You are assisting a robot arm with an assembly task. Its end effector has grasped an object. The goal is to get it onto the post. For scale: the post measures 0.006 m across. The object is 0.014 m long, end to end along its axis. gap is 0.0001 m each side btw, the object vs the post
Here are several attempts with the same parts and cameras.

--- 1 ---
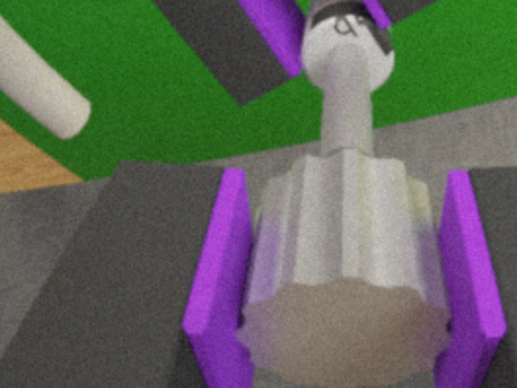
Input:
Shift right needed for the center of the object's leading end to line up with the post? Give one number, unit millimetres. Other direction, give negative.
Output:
0.0

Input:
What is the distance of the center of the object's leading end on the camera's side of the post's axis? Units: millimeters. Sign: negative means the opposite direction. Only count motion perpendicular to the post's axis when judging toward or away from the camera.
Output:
0.0

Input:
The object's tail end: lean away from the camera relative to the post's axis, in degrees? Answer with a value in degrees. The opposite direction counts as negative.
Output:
0
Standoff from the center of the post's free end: 7.6 mm

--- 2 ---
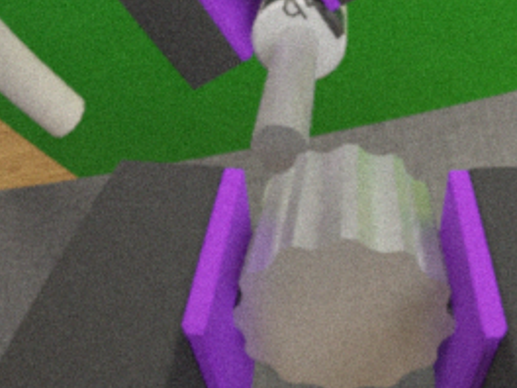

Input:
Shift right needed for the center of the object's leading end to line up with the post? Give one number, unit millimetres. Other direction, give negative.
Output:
-7.5

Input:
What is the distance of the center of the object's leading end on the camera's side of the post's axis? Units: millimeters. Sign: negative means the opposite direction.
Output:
-2.6

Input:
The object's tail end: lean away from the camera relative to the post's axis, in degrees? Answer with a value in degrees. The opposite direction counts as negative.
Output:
-10
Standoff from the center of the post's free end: 7.6 mm

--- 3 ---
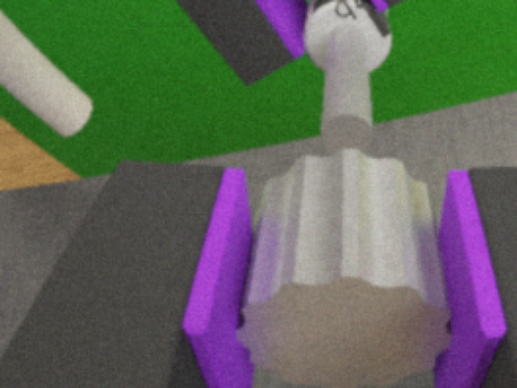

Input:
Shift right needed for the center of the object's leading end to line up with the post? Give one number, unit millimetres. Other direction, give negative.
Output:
0.0

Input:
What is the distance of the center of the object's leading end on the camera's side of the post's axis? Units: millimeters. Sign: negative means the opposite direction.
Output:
-0.1

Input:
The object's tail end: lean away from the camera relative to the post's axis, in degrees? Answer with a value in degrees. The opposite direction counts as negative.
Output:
0
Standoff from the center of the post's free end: 13.7 mm

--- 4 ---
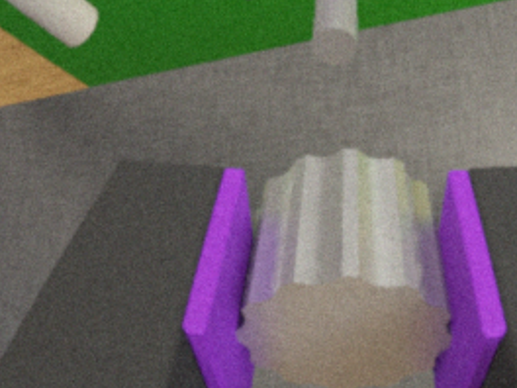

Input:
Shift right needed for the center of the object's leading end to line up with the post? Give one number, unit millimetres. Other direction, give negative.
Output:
-1.8

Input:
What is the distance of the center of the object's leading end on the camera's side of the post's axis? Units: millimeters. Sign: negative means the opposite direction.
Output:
0.1

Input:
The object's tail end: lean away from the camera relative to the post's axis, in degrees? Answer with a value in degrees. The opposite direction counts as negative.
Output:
-10
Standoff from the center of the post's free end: 27.4 mm

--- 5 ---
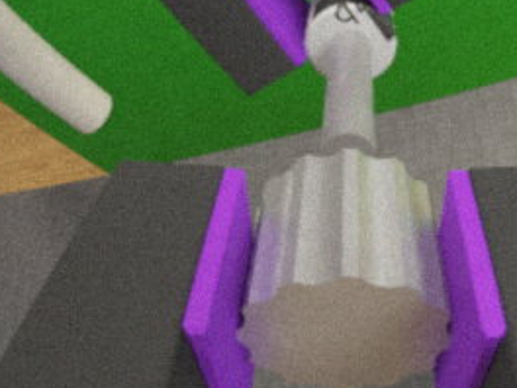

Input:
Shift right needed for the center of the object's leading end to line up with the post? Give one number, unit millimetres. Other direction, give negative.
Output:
0.0

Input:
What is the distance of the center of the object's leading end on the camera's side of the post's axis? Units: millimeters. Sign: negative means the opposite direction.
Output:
0.0

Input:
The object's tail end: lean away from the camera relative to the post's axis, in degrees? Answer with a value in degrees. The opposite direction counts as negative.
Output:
-2
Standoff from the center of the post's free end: 9.7 mm
